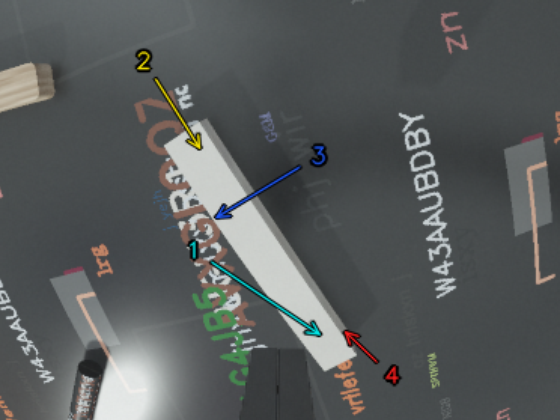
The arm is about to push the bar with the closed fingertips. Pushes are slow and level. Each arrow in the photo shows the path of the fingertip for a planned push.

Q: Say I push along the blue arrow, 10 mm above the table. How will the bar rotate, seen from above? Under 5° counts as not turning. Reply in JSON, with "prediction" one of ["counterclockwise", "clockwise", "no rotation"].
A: {"prediction": "counterclockwise"}
